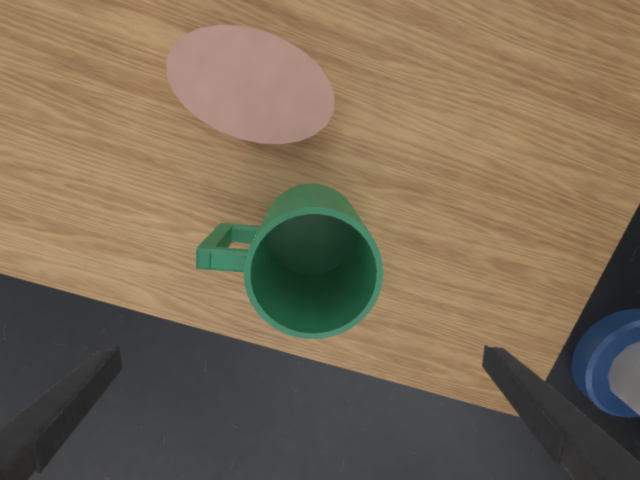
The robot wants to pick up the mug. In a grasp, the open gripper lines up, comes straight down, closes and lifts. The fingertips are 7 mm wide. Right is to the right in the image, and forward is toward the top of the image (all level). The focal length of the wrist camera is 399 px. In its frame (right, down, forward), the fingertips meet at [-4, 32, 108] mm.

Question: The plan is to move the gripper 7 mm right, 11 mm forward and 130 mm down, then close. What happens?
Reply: It slips out as the fingers close.

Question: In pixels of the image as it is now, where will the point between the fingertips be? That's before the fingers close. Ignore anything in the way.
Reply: [318, 218]

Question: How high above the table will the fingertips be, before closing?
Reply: 65 mm

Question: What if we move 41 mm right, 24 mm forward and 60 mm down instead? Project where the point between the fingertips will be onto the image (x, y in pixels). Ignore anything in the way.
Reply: [404, 222]

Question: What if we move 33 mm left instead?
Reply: [183, 358]
